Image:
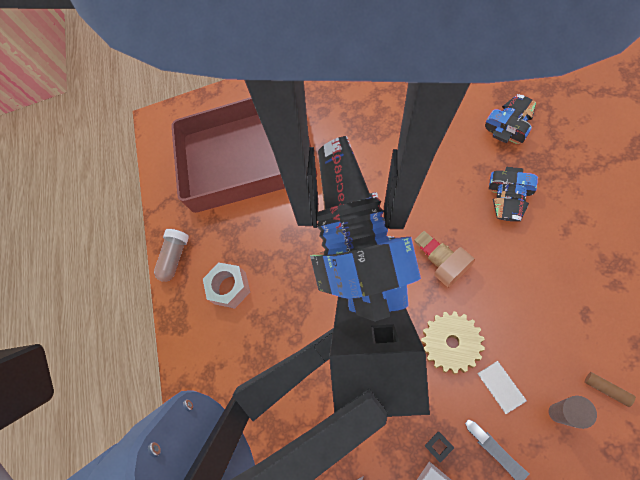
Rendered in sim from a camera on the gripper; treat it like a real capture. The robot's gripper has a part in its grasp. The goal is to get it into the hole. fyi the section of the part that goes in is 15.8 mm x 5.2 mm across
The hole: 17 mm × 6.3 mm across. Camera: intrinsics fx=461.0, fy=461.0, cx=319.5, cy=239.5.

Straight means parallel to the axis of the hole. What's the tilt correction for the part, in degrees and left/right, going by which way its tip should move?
9° left
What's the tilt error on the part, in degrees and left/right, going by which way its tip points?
9° right
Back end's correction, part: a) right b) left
a
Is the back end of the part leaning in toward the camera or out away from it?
away
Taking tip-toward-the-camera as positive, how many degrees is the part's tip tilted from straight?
3 degrees
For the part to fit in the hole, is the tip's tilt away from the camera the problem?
No
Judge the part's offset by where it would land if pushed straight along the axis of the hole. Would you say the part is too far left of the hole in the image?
Yes
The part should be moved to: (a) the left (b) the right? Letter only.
b
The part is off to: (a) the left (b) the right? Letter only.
a
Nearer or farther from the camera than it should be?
nearer
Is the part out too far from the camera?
No
